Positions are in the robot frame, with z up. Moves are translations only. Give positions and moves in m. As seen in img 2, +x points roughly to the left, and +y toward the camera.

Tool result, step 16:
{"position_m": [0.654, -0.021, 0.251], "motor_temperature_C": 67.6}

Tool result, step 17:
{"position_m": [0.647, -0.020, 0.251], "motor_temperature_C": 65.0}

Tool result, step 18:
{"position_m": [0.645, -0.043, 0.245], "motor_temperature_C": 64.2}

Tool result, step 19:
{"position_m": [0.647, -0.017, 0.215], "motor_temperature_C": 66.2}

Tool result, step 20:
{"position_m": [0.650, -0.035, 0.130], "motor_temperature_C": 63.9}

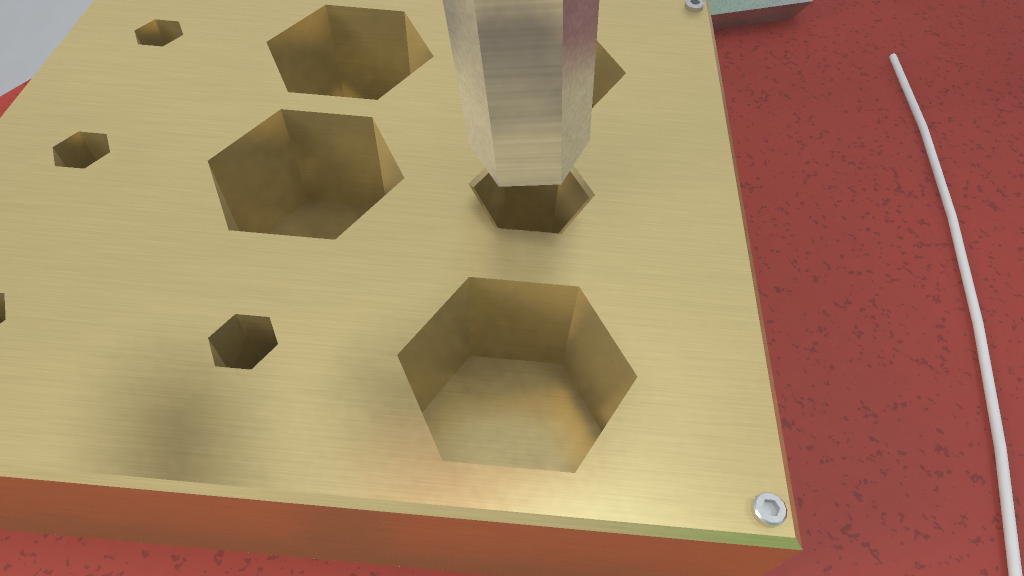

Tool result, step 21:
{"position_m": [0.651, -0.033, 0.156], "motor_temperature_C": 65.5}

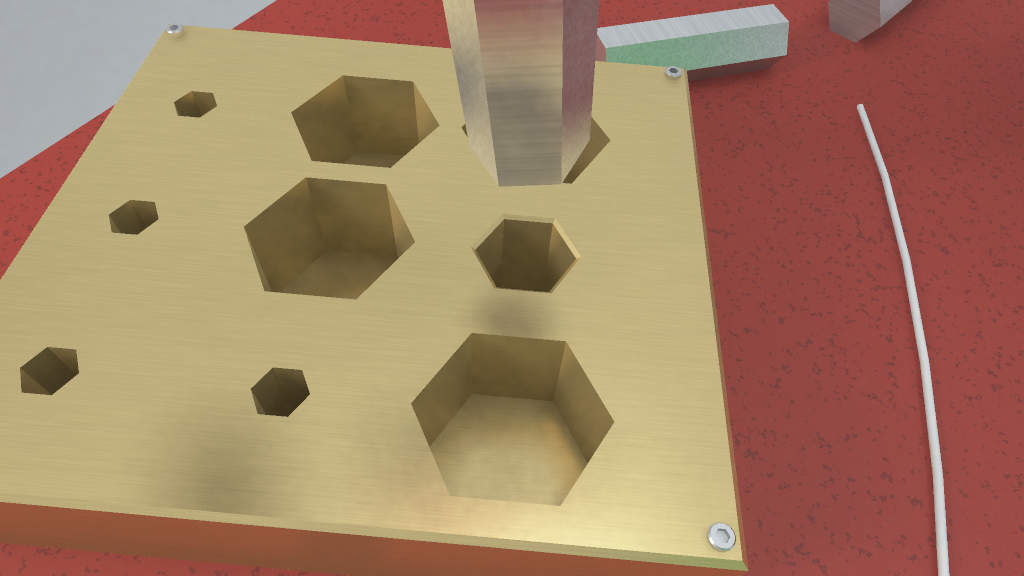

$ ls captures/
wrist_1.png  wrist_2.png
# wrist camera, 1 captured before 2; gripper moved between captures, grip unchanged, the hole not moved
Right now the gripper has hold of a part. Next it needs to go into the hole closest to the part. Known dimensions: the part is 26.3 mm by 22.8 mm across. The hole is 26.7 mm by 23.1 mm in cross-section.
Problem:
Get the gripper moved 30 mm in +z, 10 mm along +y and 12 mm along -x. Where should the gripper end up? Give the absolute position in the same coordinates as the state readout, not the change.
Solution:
[0.639, -0.023, 0.186]
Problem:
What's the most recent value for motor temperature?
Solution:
65.5 C
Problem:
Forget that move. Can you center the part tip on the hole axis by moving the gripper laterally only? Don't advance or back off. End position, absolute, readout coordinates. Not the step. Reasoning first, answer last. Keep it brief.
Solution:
Now at [0.651, -0.033, 0.156]
Move by [-0.002, 0.001, 0.000]
x: 0.651 - 0.002 = 0.649
y: -0.033 + 0.001 = -0.032
z: 0.156 + 0.000 = 0.156
Answer: [0.649, -0.032, 0.156]
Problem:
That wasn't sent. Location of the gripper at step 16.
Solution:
[0.654, -0.021, 0.251]
